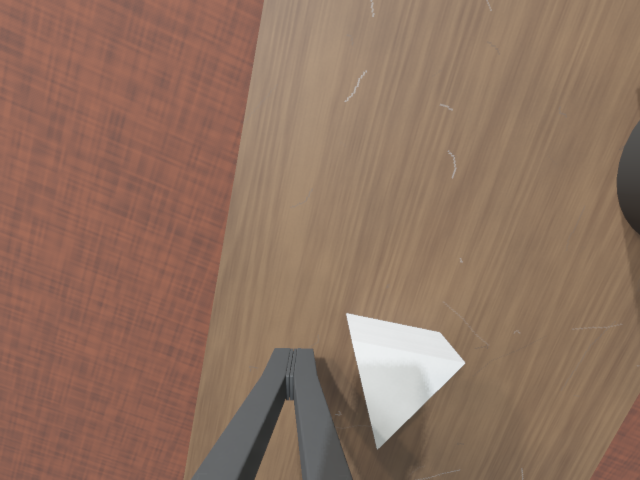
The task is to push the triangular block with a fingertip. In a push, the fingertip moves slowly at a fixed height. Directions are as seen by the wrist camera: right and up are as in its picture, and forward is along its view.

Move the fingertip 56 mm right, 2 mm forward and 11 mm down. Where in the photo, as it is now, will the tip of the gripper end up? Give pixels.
(413, 380)

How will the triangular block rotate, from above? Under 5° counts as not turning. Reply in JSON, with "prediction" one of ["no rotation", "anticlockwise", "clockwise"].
{"prediction": "clockwise"}
